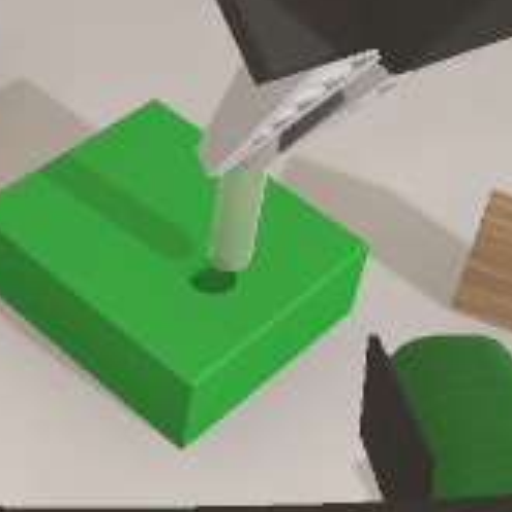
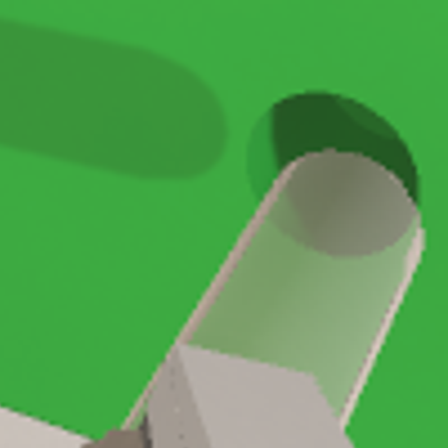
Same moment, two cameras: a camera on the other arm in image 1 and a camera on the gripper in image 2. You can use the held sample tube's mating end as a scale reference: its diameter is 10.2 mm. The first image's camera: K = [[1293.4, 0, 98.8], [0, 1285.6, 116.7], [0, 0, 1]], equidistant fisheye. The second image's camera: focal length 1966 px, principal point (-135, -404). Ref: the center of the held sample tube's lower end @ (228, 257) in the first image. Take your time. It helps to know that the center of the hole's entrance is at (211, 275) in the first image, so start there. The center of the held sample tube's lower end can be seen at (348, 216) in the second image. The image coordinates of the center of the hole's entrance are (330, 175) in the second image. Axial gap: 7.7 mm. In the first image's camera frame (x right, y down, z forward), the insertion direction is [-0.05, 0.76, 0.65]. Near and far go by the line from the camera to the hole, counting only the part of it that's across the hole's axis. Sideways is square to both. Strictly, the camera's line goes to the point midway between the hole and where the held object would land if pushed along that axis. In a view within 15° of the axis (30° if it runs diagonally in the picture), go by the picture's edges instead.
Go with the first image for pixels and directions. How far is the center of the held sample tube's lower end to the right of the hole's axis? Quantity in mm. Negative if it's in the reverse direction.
3.4

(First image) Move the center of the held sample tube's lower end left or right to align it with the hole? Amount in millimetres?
left, 3.4 mm

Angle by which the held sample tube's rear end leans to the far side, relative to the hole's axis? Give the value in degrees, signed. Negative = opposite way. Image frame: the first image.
-1
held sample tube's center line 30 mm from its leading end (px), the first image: (245, 168)
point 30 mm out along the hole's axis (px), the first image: (226, 187)
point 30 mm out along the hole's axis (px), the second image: (192, 400)
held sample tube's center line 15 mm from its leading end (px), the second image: (286, 333)
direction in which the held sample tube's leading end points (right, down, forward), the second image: [0.46, -0.19, 0.87]
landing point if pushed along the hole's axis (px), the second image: (376, 167)
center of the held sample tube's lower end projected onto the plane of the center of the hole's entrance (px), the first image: (225, 279)

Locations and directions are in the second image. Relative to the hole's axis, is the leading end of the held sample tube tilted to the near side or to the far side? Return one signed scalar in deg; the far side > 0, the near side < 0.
0

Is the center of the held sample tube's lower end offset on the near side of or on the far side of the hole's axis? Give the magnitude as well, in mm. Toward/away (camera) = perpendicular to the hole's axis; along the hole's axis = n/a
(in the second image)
near side, 2.5 mm
